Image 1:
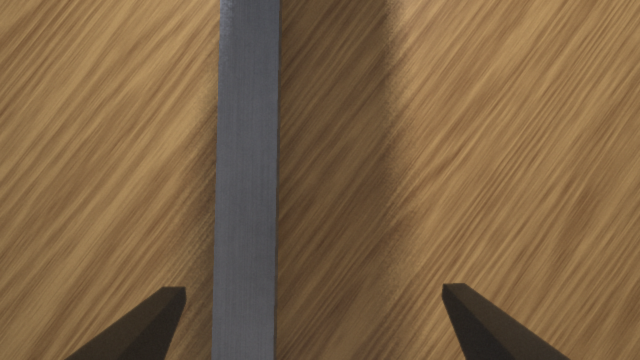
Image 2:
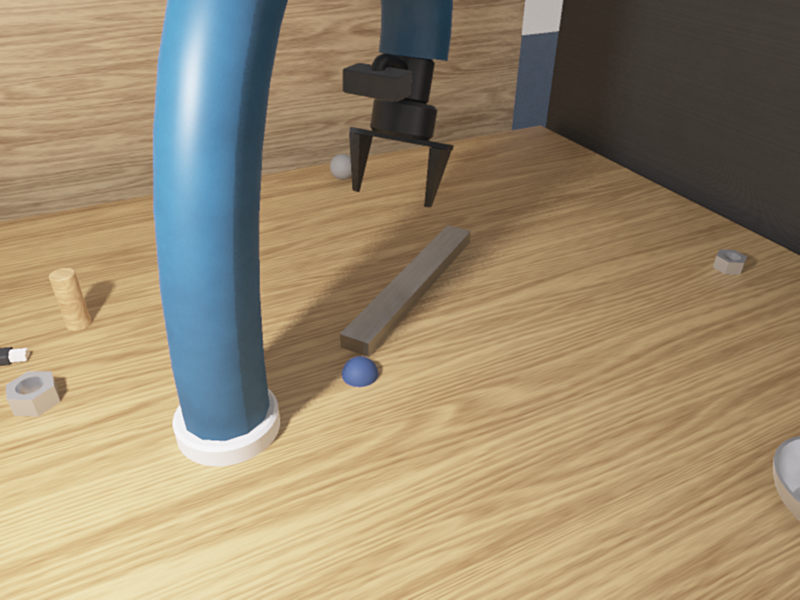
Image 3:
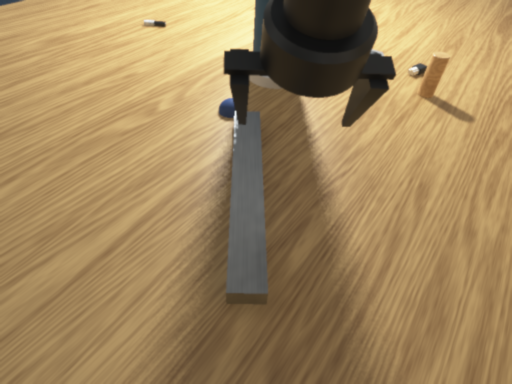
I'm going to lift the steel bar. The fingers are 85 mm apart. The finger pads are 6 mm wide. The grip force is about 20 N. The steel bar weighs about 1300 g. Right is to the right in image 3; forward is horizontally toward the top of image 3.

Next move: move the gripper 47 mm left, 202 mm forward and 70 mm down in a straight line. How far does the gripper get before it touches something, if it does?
All the way
